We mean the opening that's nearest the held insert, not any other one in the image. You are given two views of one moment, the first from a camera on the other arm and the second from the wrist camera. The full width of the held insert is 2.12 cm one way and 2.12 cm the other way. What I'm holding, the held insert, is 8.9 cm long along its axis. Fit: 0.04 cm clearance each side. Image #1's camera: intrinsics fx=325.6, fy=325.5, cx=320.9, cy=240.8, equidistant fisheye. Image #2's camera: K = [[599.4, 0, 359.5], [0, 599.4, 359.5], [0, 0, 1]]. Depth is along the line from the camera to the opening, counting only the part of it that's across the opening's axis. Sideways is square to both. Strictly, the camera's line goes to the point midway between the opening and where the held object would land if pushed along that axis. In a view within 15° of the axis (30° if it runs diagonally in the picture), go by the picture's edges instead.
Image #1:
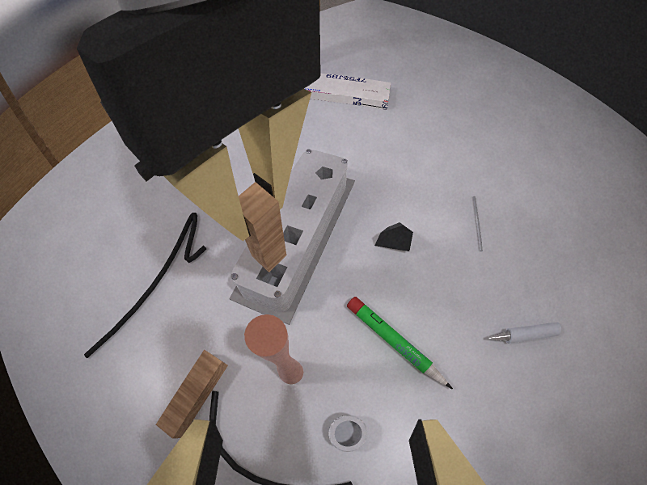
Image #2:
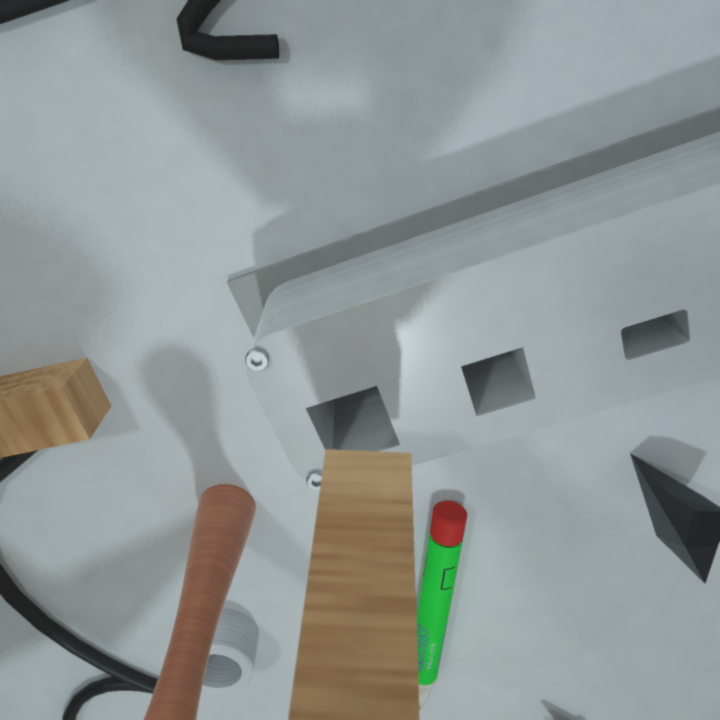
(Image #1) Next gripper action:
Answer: Swing the held insert's rear end 7.9 degrees away from the camera, pivoting on its tip. Roll it 20.1 degrees counterclockwise, as seen from its rear end. Shift the held insert 2.4 mm left and 2.8 mm toward the camera. Then push it straight in.
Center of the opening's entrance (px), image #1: (271, 272)
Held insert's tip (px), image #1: (269, 255)
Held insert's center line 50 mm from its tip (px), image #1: (261, 230)
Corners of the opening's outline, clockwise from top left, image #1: (266, 259), (287, 266), (277, 287), (256, 278)
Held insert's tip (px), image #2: (367, 481)
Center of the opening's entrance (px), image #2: (353, 426)
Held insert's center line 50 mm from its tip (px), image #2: (357, 677)
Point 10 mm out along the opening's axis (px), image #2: (353, 446)
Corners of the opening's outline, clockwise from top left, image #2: (305, 408), (376, 385), (400, 445), (332, 465)
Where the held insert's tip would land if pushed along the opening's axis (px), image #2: (365, 423)
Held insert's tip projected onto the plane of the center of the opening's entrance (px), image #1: (273, 269)
